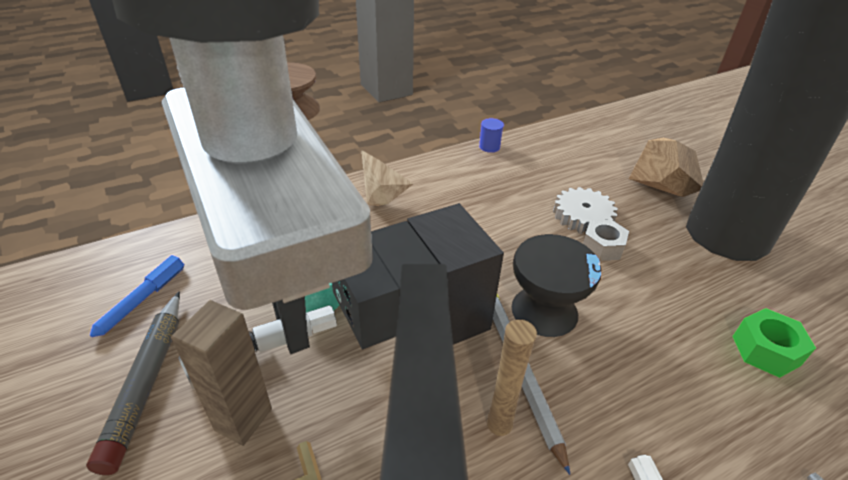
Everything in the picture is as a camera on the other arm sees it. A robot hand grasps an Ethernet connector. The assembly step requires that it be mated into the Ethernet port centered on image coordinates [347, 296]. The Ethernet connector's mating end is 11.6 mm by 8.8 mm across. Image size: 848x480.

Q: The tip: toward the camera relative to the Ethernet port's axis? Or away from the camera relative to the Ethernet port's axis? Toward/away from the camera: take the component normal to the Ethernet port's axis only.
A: away
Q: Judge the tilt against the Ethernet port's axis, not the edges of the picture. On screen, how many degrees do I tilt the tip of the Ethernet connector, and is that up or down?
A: 2°, up
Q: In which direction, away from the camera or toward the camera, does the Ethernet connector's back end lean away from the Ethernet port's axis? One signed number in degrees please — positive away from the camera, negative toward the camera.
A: 1
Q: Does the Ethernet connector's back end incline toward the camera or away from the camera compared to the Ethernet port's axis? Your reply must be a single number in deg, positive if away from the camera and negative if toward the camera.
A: 1
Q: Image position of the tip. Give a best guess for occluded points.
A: [333, 315]
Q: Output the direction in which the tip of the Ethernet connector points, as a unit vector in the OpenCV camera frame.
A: [0.91, -0.26, 0.33]
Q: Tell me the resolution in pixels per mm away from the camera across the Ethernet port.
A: 0.3
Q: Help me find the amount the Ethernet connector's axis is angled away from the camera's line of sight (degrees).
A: 82 degrees
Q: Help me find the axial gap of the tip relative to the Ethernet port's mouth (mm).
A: 10 mm
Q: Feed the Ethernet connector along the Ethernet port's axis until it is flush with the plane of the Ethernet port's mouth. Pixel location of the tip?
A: [348, 310]
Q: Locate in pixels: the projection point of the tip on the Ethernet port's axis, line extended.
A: [331, 301]
